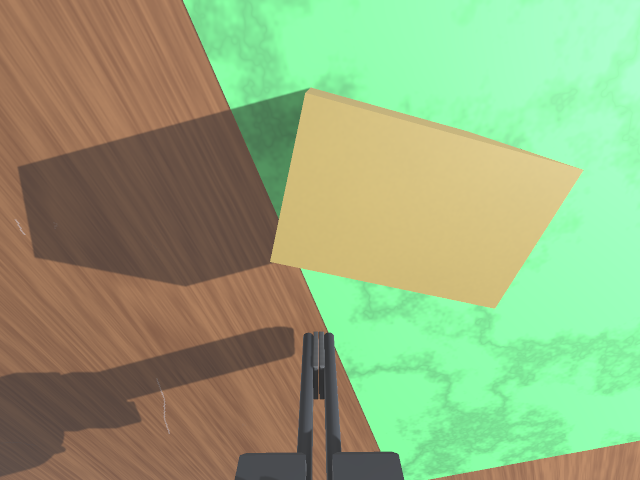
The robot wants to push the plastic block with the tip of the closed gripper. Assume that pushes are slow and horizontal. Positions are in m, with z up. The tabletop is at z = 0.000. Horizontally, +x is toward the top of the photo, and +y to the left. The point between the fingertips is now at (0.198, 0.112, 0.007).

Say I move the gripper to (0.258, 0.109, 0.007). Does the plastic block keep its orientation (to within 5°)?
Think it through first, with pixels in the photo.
The push goes from (318, 347) to (331, 168).
In the photo, it goes mostly up.
The center of mass is at (390, 182). Projected to the push's height, it's at (379, 167).
The push's line passes left of the center of mass.
Pushing up, left of the center of mass, turns it clockwise.
Answer: No.
